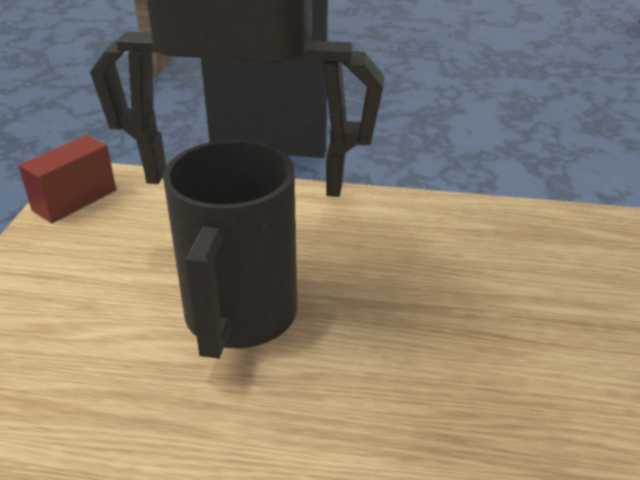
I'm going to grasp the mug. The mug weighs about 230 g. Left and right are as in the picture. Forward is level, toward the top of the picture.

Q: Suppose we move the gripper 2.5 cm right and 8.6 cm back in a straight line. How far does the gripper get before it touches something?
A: About 4.3 cm
